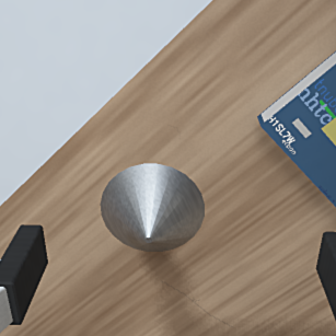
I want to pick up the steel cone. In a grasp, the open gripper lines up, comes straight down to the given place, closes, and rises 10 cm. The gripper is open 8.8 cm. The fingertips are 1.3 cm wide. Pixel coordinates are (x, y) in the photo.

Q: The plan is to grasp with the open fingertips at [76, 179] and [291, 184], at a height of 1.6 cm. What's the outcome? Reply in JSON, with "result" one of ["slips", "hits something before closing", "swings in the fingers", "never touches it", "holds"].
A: {"result": "never touches it"}
